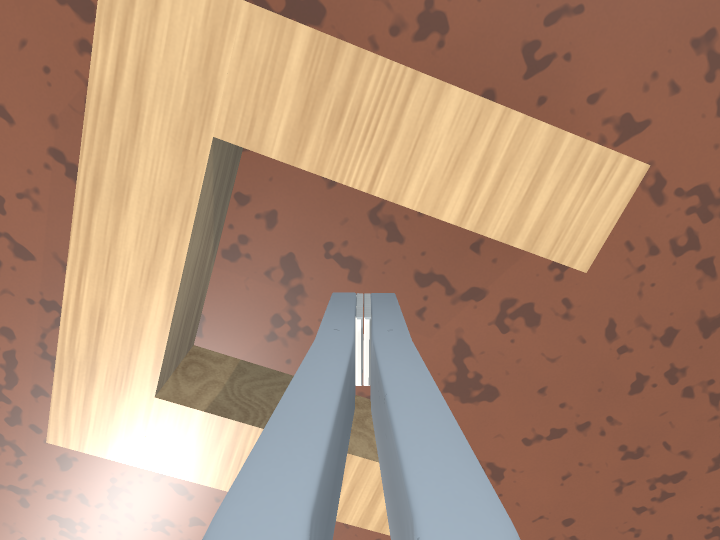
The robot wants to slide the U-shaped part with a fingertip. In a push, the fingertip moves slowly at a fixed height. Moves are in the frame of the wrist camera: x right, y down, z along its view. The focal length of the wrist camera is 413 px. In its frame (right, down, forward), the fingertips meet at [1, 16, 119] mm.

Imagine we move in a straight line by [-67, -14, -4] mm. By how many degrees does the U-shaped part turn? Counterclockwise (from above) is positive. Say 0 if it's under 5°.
0

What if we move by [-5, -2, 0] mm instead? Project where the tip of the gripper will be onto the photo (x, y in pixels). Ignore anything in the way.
[347, 318]

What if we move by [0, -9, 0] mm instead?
[363, 295]
